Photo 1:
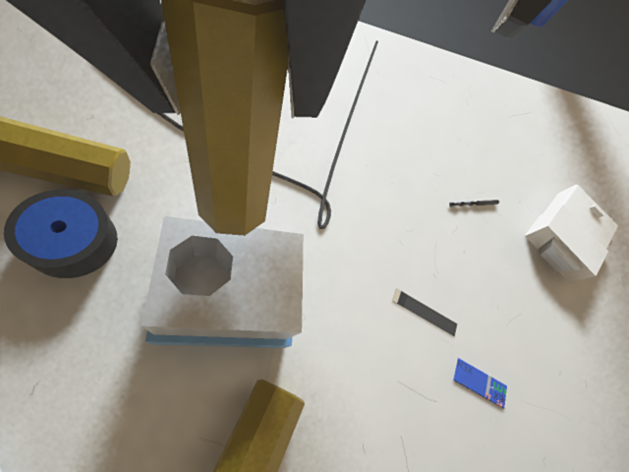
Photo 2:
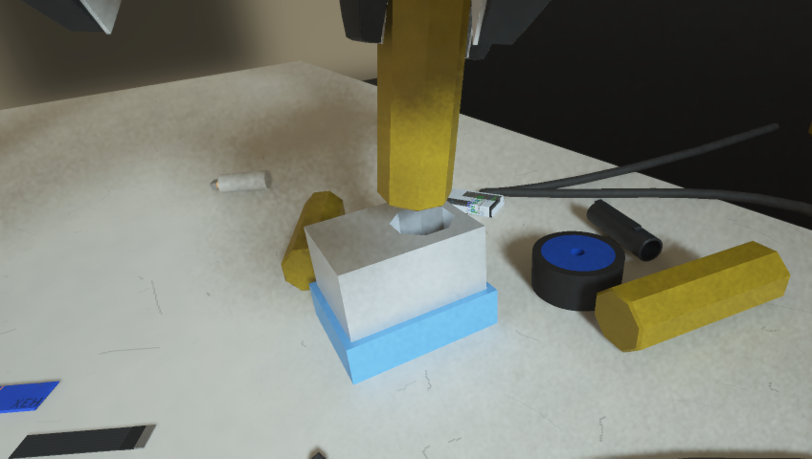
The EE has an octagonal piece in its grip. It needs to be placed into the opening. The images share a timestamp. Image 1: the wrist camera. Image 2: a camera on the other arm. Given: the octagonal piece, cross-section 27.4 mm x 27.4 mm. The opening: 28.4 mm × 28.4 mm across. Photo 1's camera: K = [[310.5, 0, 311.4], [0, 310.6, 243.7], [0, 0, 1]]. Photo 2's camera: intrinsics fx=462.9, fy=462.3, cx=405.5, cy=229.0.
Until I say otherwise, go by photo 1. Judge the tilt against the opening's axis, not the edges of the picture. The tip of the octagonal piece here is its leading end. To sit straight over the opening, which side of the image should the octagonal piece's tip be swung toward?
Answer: Left

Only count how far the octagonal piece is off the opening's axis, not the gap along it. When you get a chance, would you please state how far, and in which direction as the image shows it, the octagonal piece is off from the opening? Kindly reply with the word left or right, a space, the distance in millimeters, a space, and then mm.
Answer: right 12.9 mm

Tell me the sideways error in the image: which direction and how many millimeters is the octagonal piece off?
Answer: Right, 12.9 mm

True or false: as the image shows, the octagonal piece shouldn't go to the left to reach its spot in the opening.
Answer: False

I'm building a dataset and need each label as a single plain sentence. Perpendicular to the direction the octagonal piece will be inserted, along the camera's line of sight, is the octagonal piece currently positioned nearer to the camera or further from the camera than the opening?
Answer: It is positioned further from the camera.

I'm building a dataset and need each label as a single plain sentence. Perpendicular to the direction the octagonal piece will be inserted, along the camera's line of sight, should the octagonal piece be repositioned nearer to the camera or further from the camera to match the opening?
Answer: It should be repositioned nearer to the camera.

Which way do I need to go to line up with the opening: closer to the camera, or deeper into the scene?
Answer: Closer to the camera.

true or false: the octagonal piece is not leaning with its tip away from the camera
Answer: true
